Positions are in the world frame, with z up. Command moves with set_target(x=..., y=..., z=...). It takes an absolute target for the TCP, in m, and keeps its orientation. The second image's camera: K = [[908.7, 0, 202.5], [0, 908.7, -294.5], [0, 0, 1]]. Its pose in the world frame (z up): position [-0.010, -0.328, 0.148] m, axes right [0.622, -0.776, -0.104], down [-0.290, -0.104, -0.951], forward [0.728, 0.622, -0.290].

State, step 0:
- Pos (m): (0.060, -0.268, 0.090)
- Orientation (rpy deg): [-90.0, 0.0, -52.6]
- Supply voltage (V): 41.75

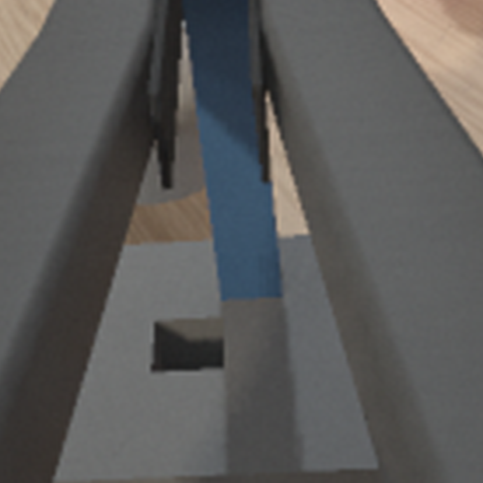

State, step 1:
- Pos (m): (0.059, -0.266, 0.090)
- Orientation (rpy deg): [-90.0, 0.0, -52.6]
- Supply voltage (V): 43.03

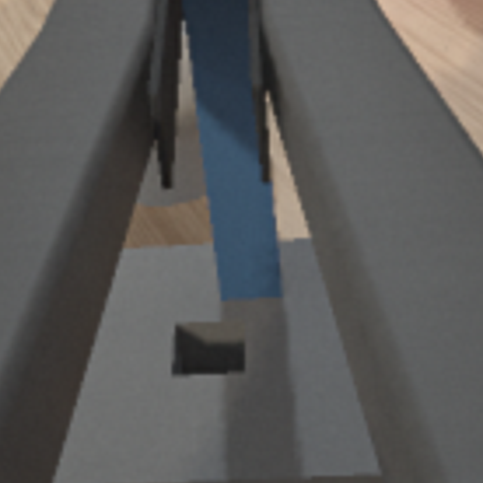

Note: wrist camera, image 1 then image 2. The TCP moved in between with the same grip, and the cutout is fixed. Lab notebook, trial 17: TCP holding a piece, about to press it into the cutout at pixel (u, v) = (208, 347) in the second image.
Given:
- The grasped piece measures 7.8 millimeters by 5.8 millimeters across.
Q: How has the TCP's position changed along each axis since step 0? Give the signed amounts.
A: (-0.001, 0.002, 0.000)
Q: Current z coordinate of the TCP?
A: 0.090 m
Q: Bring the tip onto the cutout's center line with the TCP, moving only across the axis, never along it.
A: set_target(x=0.049, y=-0.267, z=0.090)
